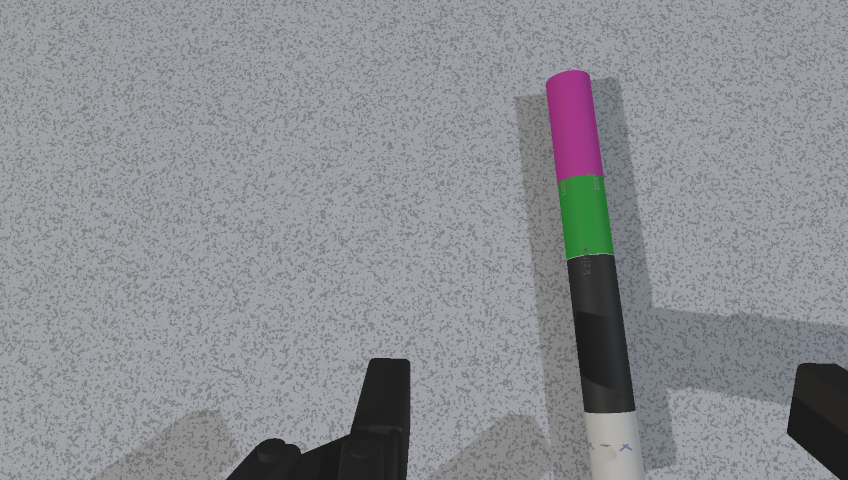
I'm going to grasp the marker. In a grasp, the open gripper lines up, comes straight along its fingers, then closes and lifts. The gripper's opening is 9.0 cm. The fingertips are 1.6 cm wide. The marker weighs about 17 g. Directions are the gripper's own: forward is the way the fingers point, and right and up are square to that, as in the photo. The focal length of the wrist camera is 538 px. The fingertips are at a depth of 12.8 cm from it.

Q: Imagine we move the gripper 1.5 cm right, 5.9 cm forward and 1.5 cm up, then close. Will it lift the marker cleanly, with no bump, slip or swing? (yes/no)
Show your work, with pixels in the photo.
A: Open fingertips: [462, 269] and [728, 271]
Their height above the table: 1.2 cm
Way in: clear.
The fingers overlap it by 0.8 cm from their tips.
Width at the pads: 1.5 cm
Once gripped, the pads press on it about 5° from head-on.
Weight: about 17 g
Center of mass: [590, 263]
The pads can hold that.
Answer: yes

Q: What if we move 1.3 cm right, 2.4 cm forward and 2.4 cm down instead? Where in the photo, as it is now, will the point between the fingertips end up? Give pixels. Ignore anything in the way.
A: [612, 432]

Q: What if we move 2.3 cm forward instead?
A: [574, 356]

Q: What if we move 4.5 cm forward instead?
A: [557, 328]

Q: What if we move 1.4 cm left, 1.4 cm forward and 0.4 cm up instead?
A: [530, 356]

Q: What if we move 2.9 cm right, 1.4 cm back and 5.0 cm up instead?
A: [791, 194]
